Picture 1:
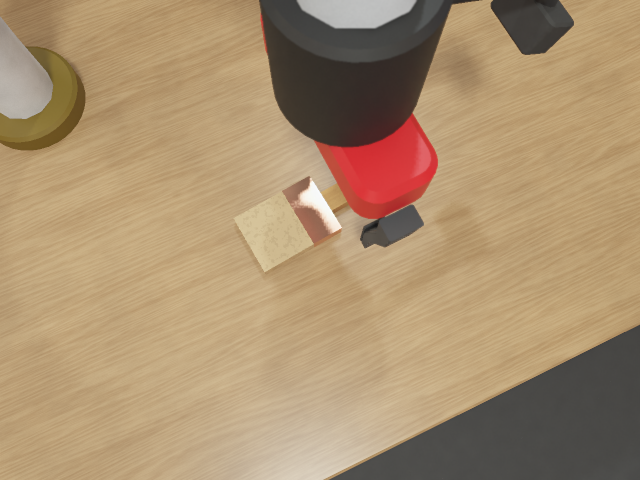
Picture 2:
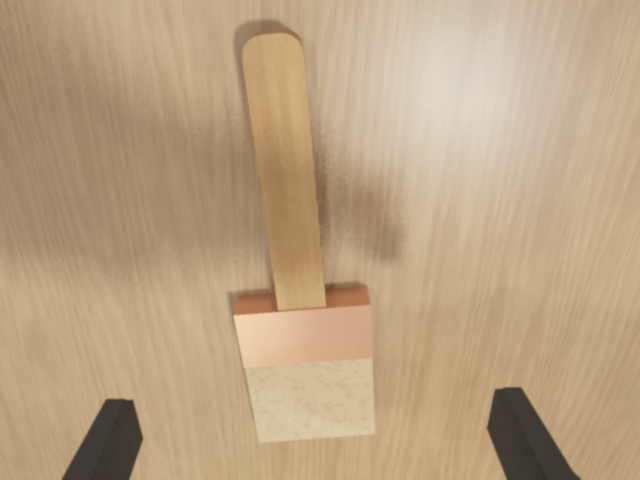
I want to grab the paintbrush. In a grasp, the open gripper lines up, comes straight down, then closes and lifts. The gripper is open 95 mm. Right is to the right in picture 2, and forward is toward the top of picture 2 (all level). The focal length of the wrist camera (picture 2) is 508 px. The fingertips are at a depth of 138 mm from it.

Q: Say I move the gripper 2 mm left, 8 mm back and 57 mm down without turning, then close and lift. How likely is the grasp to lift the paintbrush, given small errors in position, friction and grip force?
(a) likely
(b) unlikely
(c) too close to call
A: c

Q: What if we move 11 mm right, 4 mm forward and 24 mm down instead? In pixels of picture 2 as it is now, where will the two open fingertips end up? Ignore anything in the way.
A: (195, 348) and (502, 340)
